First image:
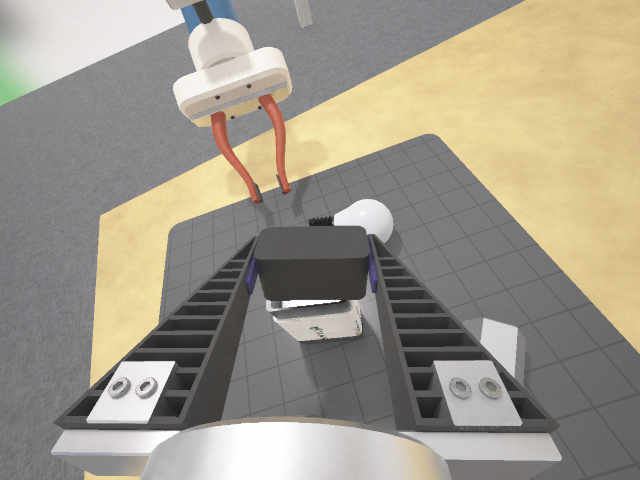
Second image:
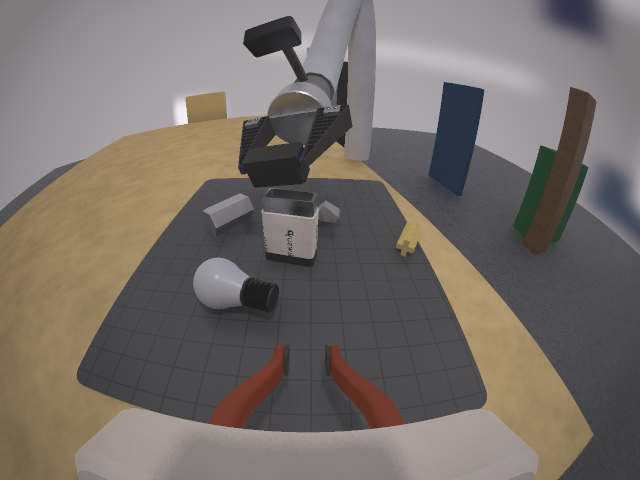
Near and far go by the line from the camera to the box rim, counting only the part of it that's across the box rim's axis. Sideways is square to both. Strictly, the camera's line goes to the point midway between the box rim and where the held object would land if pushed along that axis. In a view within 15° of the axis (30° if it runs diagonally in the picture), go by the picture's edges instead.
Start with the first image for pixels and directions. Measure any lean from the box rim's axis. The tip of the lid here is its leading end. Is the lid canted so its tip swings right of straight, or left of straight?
Left
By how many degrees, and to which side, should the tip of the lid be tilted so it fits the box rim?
18° to the right
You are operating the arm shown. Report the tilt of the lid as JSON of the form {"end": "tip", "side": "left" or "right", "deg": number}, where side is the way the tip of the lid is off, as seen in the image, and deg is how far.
{"end": "tip", "side": "left", "deg": 18}
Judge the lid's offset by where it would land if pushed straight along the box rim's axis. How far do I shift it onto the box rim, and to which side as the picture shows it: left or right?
7.0 mm to the left
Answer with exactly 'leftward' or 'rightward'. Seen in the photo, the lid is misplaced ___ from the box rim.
rightward
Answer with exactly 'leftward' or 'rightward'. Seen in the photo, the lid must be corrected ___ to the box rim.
leftward
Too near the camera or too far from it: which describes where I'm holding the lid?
Too near the camera.
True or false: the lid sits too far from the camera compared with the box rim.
False
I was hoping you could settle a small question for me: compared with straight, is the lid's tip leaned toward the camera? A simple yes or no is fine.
Yes
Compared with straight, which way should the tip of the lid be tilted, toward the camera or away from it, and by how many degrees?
Away from the camera, 11°
